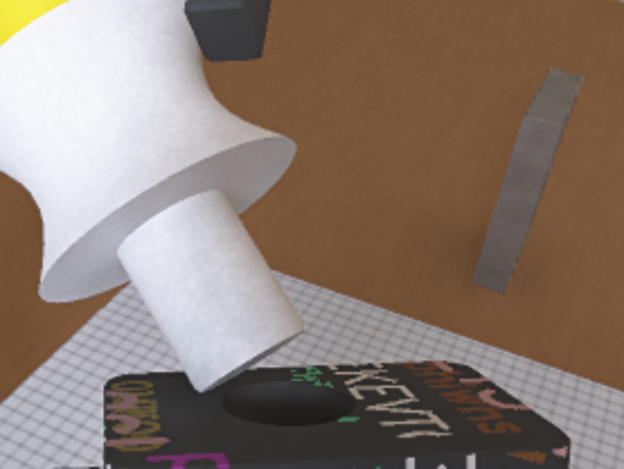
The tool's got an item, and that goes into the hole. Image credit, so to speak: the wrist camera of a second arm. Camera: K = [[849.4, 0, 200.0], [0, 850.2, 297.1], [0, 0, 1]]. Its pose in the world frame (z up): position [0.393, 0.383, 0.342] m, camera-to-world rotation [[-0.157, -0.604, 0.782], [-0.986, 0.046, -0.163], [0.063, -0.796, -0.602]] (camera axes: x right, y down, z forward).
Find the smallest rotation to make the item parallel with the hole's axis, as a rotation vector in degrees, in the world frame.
[24, -25, -11]

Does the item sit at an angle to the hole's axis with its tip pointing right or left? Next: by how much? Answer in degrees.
32° right

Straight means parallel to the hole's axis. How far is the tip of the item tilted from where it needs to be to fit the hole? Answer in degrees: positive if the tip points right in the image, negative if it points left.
+32°

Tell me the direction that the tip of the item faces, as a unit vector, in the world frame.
[-0.71, -0.44, -0.55]

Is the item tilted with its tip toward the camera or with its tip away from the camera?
It's tilted 20° with its tip toward the camera.

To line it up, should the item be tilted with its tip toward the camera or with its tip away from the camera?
Tilt it 20° with its tip away from the camera.

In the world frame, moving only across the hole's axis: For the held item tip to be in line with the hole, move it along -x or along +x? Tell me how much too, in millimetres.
2.4 mm -x

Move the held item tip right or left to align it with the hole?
right

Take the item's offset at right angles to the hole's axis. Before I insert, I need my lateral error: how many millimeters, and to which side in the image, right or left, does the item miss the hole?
4.2 mm, left

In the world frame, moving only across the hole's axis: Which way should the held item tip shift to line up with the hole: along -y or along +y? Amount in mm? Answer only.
3.7 mm -y

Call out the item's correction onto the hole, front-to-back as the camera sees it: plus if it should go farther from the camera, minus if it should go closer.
-1.7 mm

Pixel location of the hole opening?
(287, 402)

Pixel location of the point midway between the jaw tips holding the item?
(50, 46)

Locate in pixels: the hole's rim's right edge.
(355, 403)

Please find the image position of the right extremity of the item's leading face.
(304, 331)

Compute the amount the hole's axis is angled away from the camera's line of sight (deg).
71

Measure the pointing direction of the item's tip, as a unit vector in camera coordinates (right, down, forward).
[0.51, 0.85, -0.15]

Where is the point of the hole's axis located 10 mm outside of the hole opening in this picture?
(288, 321)

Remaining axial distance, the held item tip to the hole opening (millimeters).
4.5 mm

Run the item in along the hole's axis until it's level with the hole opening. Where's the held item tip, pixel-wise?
(252, 397)

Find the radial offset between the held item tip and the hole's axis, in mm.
4.6
